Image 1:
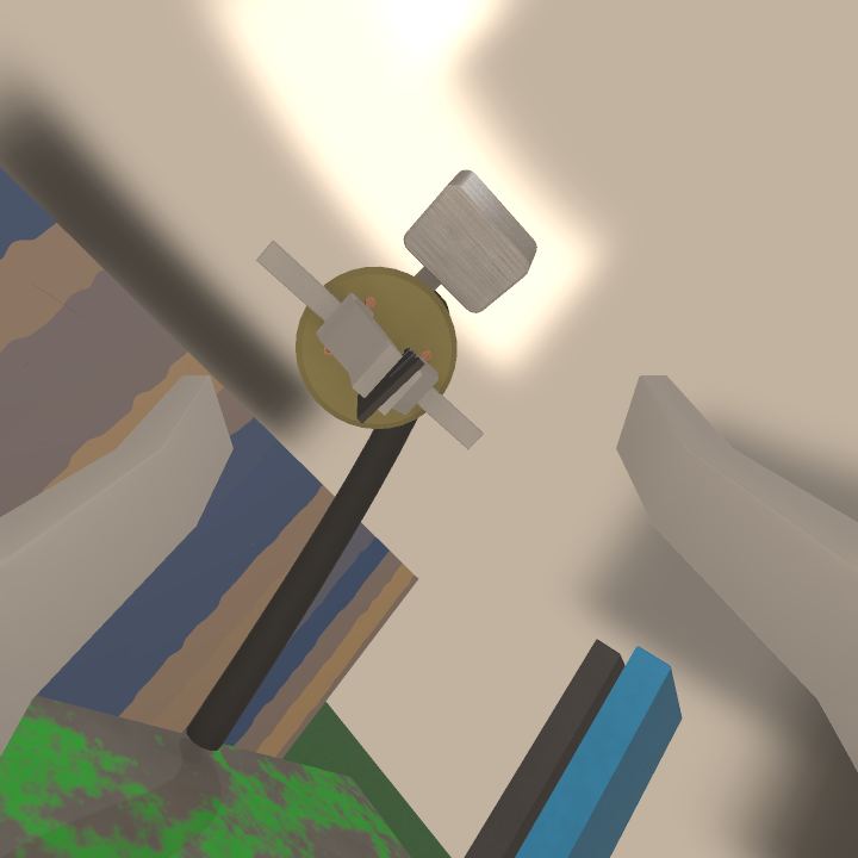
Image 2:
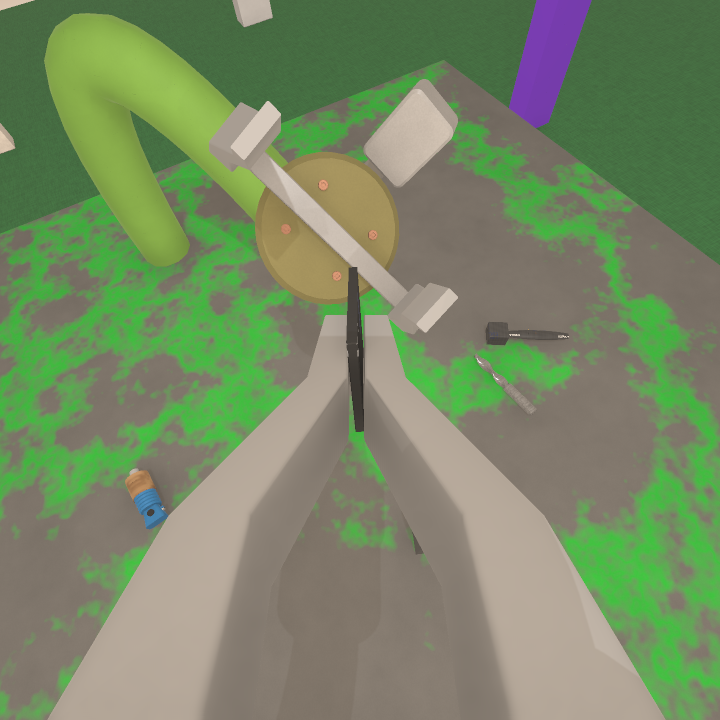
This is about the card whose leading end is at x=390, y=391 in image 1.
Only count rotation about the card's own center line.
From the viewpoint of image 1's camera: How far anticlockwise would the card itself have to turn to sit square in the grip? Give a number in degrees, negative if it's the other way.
4
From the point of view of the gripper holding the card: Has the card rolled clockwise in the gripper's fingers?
no
